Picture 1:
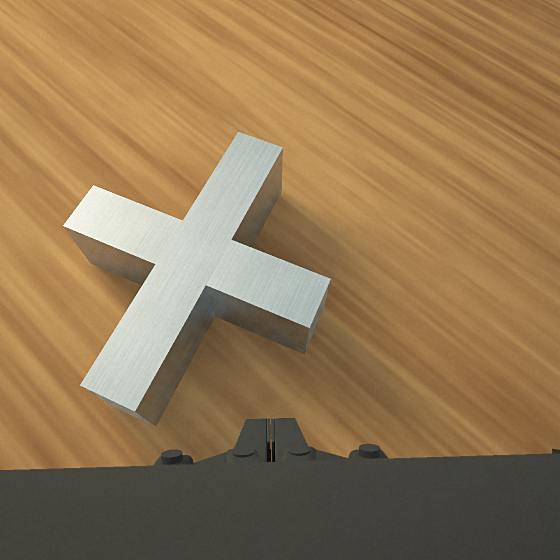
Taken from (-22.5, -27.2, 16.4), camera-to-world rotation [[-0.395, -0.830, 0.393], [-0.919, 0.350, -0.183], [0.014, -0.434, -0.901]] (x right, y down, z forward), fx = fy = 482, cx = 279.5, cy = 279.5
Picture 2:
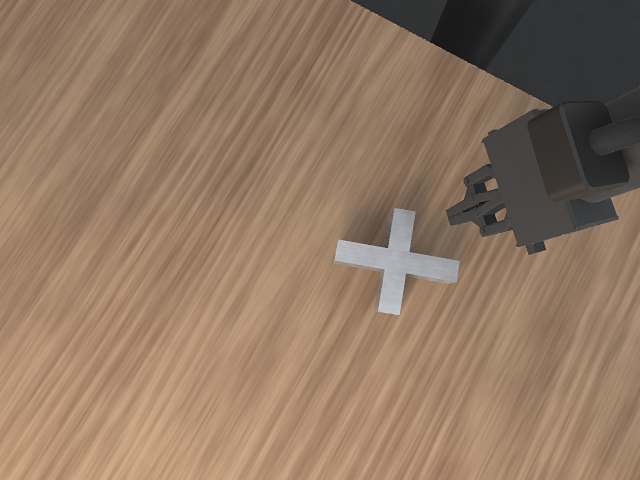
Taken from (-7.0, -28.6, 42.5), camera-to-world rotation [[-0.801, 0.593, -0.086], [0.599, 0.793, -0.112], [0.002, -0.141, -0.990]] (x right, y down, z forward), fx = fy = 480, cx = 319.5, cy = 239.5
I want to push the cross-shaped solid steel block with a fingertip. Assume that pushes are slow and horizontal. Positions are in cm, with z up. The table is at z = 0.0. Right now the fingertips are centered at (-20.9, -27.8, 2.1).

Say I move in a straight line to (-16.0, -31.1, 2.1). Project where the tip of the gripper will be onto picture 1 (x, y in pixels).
(303, 263)

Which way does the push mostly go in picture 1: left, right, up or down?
up

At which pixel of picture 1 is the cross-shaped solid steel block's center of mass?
(199, 270)

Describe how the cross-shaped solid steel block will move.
It slides, and turns counterclockwise by about 30° (seen from above).
